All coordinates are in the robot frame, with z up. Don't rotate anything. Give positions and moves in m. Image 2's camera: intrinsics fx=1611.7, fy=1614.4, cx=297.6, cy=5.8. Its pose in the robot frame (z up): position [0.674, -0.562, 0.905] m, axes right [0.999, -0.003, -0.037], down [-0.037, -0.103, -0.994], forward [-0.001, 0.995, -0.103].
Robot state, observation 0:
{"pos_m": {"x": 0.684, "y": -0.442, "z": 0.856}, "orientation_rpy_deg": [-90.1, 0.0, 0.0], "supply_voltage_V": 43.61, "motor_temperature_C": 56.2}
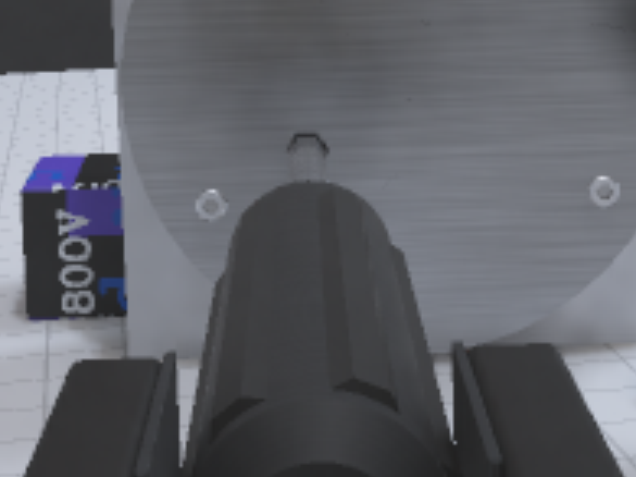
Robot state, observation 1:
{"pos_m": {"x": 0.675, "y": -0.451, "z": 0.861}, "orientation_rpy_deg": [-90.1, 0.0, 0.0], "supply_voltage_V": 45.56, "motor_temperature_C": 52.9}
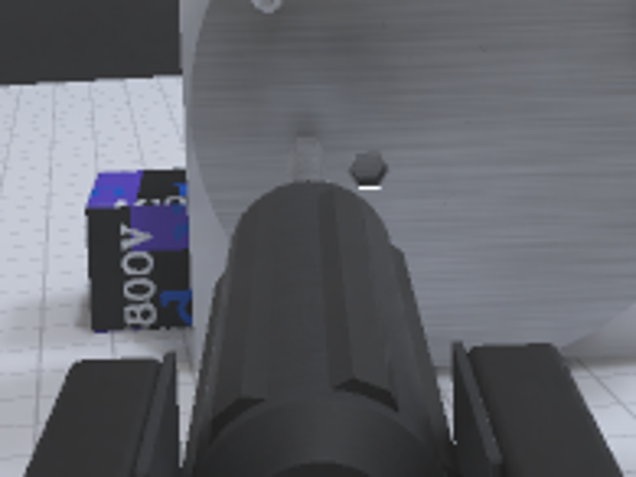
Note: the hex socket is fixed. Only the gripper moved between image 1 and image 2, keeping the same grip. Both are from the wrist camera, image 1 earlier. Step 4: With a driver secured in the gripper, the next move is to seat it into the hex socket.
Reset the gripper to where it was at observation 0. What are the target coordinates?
{"x": 0.684, "y": -0.442, "z": 0.856}

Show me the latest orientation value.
[-90.1, 0.0, 0.0]

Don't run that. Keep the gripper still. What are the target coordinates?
{"x": 0.675, "y": -0.451, "z": 0.861}
